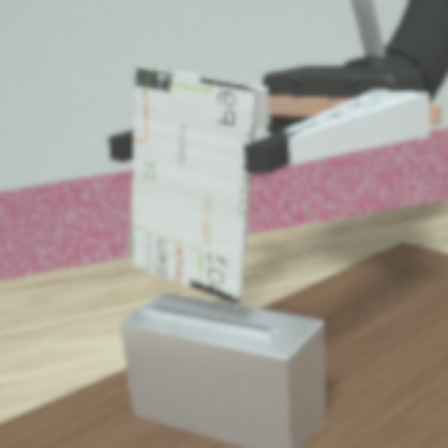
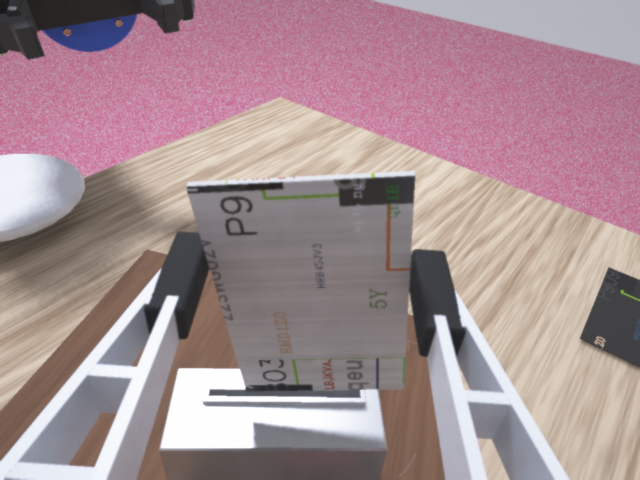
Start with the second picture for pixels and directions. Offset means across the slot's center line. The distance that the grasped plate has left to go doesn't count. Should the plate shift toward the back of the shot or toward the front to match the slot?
Toward the back
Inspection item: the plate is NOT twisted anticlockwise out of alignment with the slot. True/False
True
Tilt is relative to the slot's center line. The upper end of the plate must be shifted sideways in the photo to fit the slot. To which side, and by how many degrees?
Right, 8°
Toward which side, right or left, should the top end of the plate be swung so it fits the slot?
right
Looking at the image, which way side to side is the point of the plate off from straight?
Right
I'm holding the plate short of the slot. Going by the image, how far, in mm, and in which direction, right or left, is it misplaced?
15 mm, right
